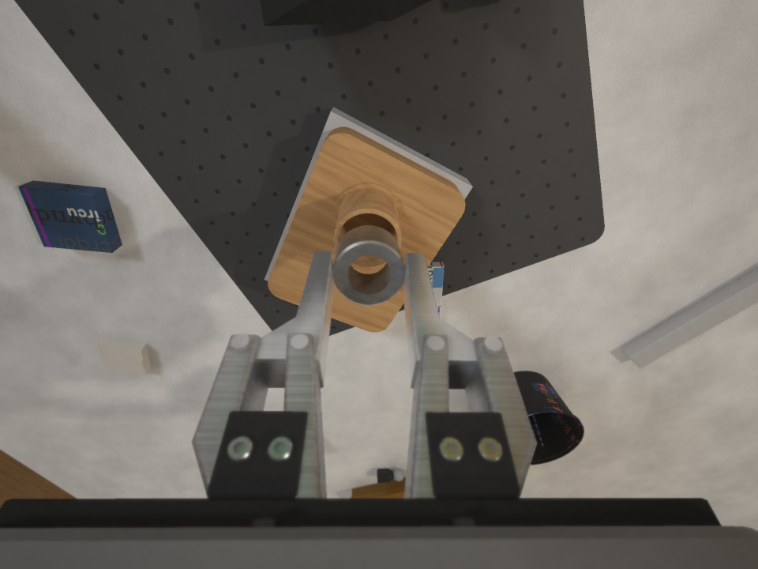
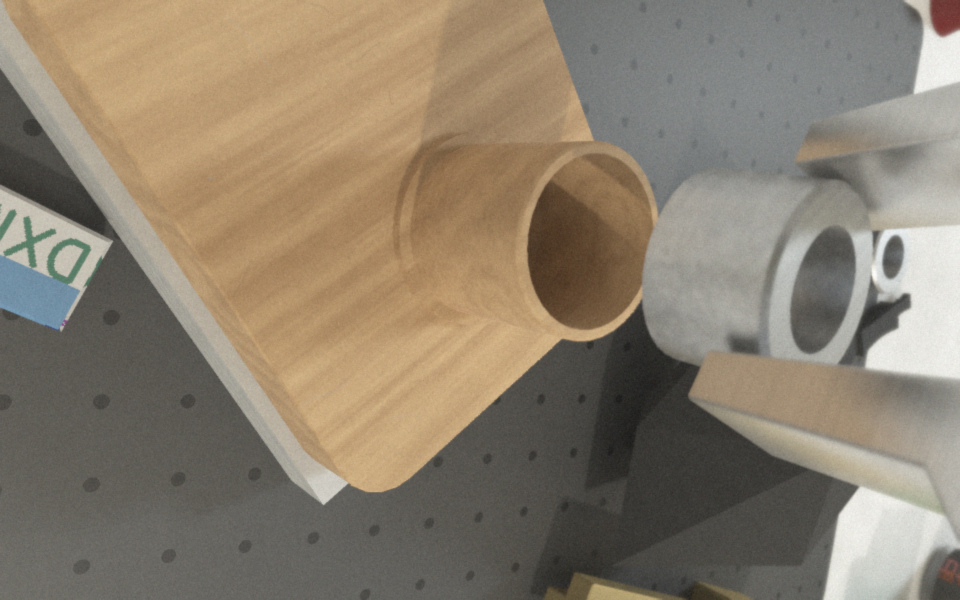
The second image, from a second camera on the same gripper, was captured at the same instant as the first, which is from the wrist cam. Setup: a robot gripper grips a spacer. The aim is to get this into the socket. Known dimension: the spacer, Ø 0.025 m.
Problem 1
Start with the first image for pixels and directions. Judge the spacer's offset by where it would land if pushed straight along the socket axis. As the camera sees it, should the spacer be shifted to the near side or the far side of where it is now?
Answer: the far side
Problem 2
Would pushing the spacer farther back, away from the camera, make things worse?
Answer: No
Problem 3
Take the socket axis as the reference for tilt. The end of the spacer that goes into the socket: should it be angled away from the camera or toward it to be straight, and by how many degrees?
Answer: Toward the camera, 5.2°
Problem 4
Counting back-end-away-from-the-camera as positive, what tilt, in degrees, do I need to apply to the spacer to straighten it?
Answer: 5.2 degrees
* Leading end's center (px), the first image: (368, 256)
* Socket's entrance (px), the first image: (367, 241)
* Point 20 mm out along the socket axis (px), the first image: (367, 265)
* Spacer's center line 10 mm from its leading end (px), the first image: (368, 267)
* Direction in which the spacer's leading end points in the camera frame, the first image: [-0.05, -0.47, 0.88]
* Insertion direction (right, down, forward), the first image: [-0.02, -0.55, 0.84]
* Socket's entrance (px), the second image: (594, 242)
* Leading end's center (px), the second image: (703, 265)
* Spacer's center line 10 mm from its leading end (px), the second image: (775, 280)
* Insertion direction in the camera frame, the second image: [-0.61, -0.14, 0.78]
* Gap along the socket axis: 17.7 mm
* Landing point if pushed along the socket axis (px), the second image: (603, 252)
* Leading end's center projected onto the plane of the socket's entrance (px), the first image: (368, 236)
